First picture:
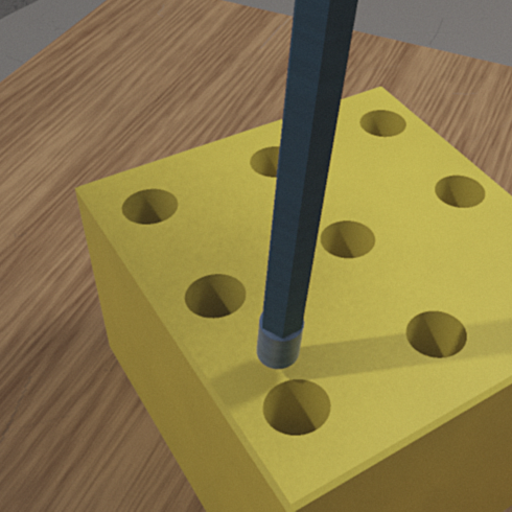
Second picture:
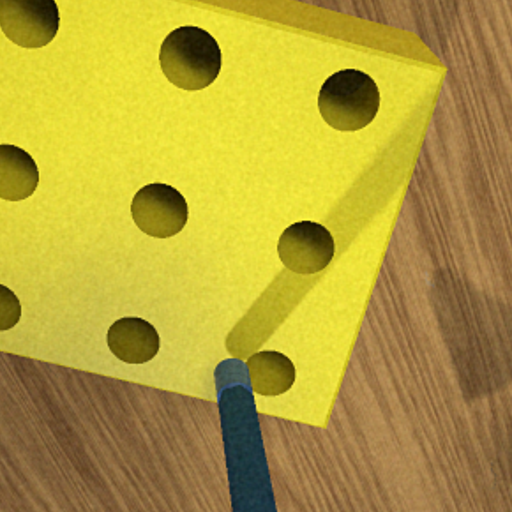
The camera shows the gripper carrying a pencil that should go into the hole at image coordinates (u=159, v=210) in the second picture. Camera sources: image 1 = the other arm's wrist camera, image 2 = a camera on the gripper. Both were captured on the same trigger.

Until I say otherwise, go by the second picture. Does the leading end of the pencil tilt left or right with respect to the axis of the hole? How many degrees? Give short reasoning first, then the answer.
Leading end at [231, 371]
30 mm back along its center line: [242, 441]
If it were straight, that would be at [219, 436]
The difference has a component of 23.7 px right
At about 4.4 px/mm, that's 23.7 / 4.4 = 5.4 mm
Its tail end leans asin(5.4 / 30) = 10° that way, so its leading end points left
Answer: 10° left
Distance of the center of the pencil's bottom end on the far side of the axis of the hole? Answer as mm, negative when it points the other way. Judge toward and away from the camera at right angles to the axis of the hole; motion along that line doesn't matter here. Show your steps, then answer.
The second picture: leading end at [231, 371], hole at [159, 210]
The first picture: leading end at [277, 352], hole at [347, 239]
Let g be the gap along the axis, d the offset away from the second picture's camera, and s the offset to the right in the second picture
s ≈ 28.7 mm
In the second picture it looks 28.0 mm out along the axis: 0.36 g + 0.92 d - 0.18 s = 28.0
In the first picture it looks -24.7 mm out along the axis: 0.73 g - 0.36 d - 0.58 s = -24.7
Solving: g = 5.7 mm, d = 33.8 mm
Answer: 33.8
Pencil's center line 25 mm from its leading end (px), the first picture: [286, 285]
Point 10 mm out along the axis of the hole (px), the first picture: [349, 209]
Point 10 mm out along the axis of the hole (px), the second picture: [152, 224]
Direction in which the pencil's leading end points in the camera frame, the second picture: [-0.12, -0.48, 0.87]
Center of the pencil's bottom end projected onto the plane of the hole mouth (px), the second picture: [232, 360]
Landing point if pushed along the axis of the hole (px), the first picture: [278, 370]
